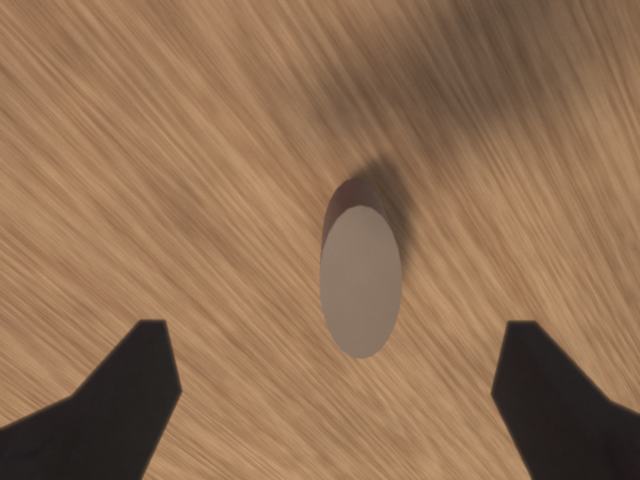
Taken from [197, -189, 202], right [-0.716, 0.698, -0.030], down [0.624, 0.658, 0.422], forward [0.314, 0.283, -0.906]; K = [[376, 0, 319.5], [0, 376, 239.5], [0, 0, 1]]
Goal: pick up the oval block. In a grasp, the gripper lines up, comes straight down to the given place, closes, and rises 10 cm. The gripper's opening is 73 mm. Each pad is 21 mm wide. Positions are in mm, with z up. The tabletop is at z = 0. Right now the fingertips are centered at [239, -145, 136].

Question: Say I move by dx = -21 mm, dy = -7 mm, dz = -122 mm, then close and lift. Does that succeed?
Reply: No

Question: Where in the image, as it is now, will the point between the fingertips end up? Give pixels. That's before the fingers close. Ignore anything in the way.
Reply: [353, 155]

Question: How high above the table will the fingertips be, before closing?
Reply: 14 mm

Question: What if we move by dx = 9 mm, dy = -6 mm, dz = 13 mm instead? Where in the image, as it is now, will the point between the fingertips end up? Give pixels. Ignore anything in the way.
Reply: [281, 411]

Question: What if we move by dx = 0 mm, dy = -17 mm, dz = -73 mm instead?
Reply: [302, 200]
